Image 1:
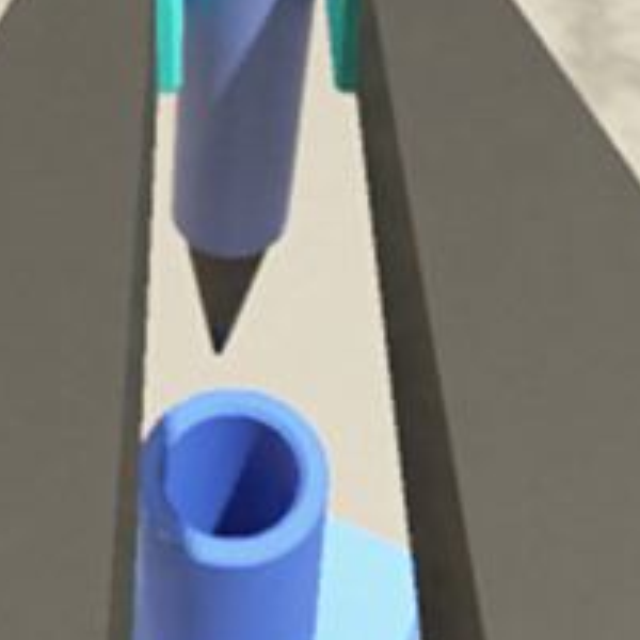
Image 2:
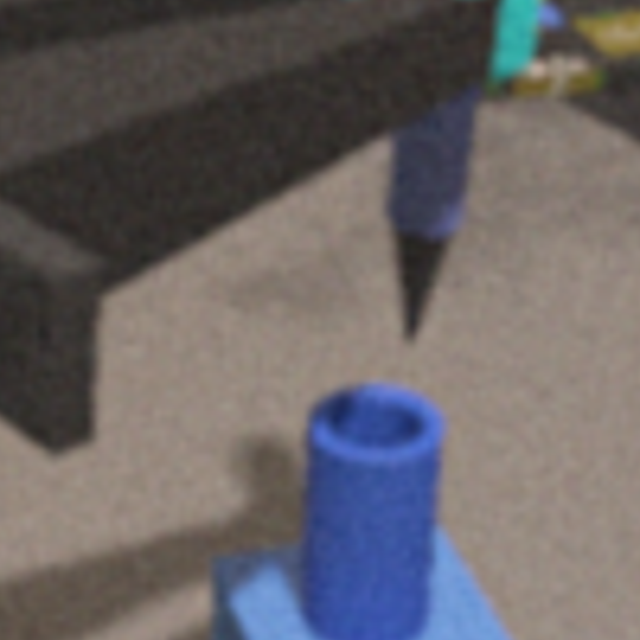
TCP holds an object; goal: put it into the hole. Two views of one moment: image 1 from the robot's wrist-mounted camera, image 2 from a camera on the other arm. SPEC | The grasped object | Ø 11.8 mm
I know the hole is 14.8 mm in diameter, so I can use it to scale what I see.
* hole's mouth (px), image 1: (232, 470)
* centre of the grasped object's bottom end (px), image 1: (217, 351)
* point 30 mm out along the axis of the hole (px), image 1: (234, 294)
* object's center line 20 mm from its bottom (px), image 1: (228, 229)
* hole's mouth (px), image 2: (374, 420)
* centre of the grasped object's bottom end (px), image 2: (409, 344)
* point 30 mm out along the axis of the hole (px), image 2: (384, 248)
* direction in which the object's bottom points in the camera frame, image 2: [-0.02, 0.84, 0.55]
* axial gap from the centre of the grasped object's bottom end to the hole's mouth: 9.6 mm
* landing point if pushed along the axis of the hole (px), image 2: (406, 397)
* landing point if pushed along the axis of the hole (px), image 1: (217, 402)

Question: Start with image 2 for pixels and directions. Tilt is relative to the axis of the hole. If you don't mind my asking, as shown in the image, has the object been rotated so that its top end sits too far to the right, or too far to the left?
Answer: Its top end sits 2.2° too far to the right.

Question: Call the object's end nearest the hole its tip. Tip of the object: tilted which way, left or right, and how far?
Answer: 2.2° to the left

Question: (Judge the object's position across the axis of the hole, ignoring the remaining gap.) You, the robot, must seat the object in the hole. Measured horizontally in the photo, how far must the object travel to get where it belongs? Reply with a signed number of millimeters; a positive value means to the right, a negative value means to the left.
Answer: -4.6 mm

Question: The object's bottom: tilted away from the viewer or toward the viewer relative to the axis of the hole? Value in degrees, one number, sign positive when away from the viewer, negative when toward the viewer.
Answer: 1.9

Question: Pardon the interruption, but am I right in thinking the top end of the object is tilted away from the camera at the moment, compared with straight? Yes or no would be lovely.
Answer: No

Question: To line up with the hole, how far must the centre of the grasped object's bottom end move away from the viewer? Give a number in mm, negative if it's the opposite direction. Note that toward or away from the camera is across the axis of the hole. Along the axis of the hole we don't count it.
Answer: -7.1

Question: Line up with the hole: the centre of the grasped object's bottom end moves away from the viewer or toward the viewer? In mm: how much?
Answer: toward, 7.1 mm

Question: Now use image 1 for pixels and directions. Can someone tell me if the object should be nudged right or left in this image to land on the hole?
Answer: It should be nudged right.
